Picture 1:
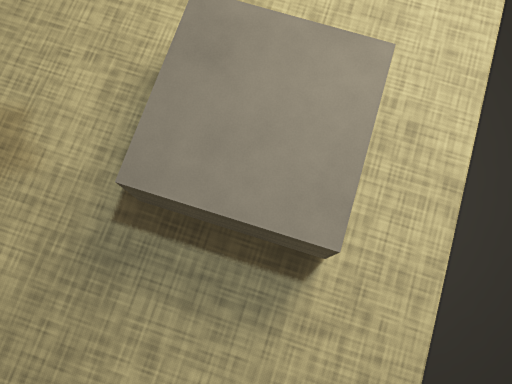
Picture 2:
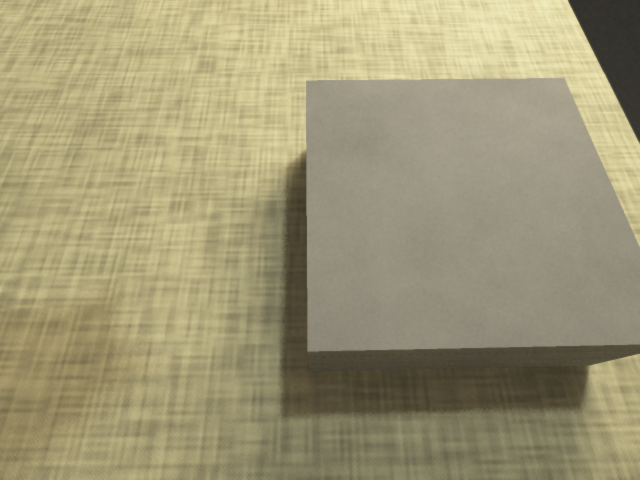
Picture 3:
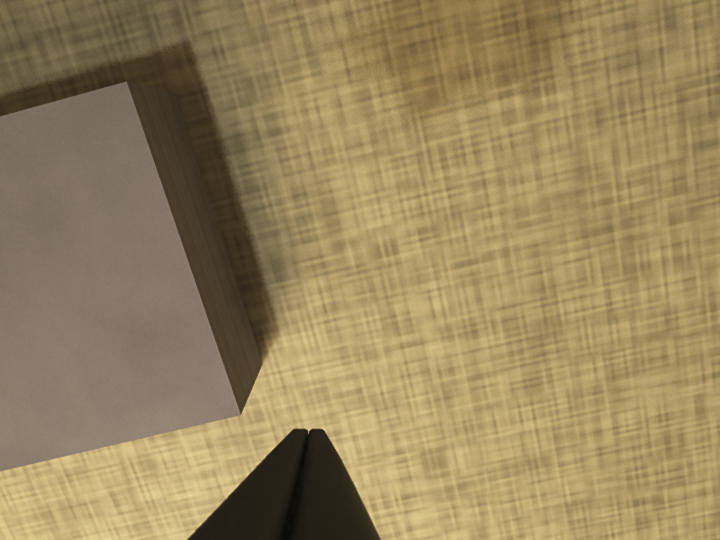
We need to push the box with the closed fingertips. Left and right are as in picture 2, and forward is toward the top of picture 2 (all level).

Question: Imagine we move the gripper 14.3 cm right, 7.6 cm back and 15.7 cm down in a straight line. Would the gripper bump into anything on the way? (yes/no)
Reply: yes
